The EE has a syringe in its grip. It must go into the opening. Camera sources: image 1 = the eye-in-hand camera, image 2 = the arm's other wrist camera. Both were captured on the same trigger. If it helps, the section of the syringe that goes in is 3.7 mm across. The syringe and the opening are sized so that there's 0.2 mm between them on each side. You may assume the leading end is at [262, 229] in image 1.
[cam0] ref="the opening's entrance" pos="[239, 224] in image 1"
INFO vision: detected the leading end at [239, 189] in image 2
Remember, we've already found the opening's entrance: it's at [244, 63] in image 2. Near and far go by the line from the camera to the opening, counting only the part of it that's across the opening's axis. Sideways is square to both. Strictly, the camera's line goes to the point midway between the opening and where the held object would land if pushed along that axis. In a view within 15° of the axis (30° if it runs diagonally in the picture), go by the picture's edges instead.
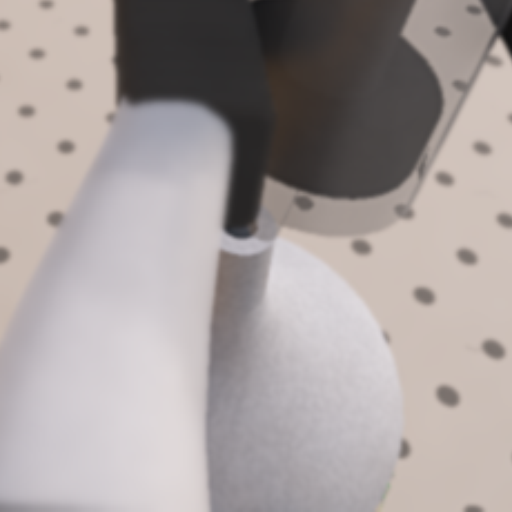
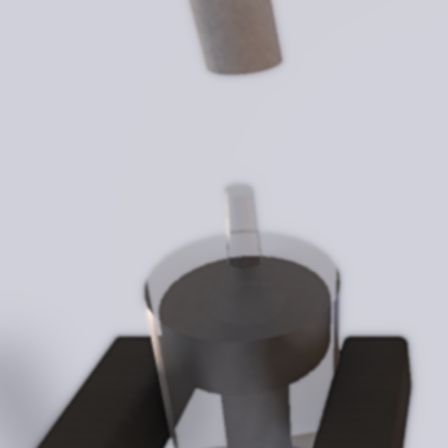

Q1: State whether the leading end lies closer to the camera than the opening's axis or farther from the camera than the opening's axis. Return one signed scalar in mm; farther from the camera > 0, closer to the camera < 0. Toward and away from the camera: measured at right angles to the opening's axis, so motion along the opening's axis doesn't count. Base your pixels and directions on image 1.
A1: -9.3

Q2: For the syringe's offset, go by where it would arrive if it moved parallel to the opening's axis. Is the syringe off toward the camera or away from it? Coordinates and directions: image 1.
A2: toward

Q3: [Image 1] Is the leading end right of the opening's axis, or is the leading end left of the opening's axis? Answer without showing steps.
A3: right

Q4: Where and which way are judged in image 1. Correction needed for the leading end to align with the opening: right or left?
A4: left

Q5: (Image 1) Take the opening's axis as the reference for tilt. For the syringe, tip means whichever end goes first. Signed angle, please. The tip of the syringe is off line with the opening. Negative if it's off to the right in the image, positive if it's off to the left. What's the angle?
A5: 9°

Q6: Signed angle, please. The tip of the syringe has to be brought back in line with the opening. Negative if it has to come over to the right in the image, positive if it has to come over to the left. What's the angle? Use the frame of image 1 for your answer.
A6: -9°
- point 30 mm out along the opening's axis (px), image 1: [271, 13]
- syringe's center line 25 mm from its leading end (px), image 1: [340, 34]
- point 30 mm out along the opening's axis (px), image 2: [293, 280]
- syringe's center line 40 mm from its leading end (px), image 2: [259, 434]
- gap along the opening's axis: 10.7 mm
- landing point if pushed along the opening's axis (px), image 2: [214, 93]
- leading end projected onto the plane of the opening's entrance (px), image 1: [250, 298]

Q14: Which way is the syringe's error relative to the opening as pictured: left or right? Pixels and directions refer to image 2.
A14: Left
